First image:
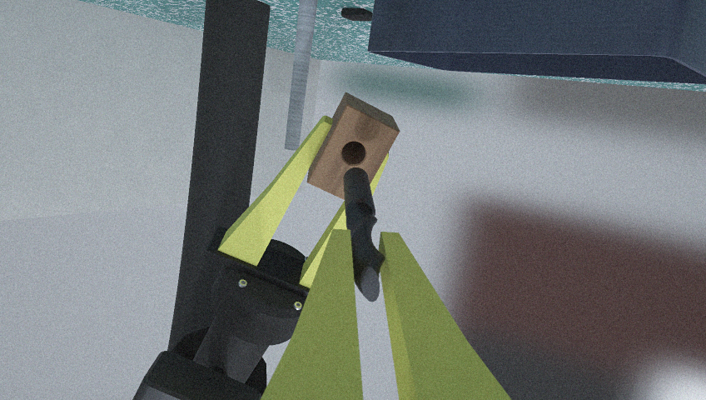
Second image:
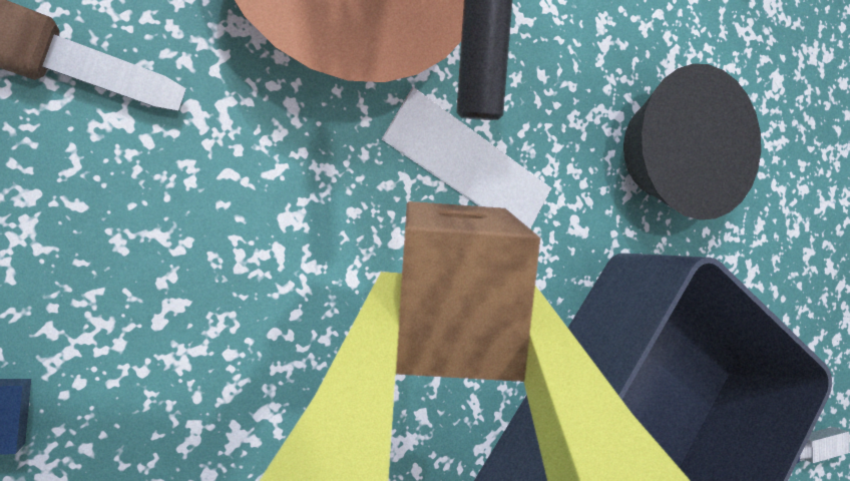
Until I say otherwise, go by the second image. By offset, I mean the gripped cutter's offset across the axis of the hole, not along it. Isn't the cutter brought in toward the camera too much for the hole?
Yes

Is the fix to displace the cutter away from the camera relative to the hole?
Yes

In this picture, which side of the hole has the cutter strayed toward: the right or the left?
It has strayed toward the right.

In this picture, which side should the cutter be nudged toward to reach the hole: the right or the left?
It should be nudged toward the left.
